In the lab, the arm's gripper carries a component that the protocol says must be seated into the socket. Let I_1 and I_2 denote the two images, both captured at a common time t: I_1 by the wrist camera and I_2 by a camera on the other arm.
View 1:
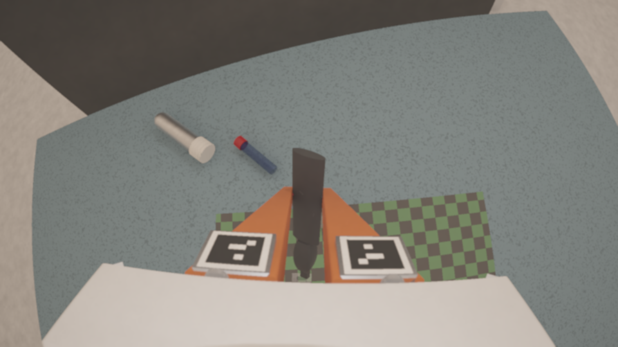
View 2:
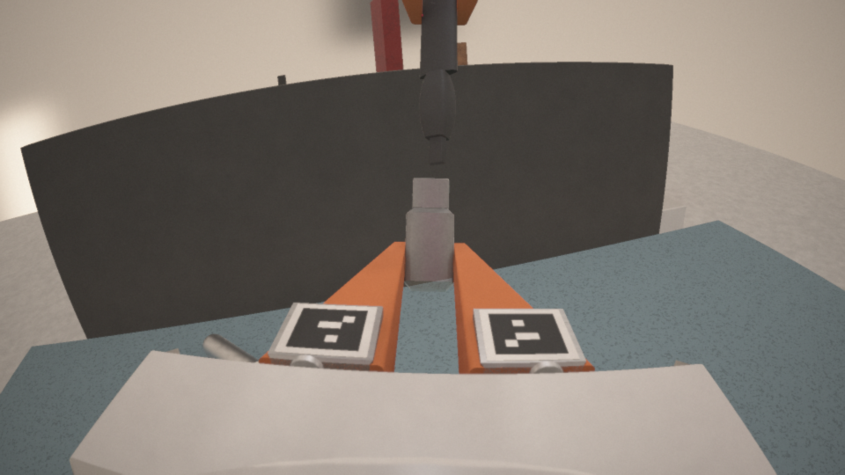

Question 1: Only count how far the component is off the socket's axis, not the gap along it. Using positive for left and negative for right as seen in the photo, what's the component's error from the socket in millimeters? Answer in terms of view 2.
-1 mm
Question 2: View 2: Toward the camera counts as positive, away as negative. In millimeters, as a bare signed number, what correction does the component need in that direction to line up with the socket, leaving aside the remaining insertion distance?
-2
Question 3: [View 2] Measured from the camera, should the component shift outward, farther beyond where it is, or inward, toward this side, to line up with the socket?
Outward
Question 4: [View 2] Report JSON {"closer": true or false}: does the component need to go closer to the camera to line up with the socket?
{"closer": false}
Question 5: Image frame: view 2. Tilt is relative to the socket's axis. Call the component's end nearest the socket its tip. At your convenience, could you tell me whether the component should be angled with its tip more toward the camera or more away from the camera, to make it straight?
Toward
